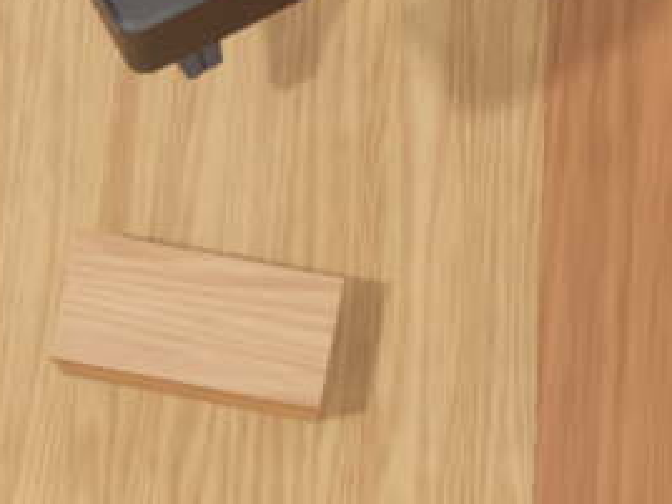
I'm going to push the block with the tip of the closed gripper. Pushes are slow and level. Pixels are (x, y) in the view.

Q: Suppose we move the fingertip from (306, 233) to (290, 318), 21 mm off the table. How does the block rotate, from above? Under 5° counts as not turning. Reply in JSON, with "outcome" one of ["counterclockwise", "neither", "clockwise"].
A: {"outcome": "clockwise"}
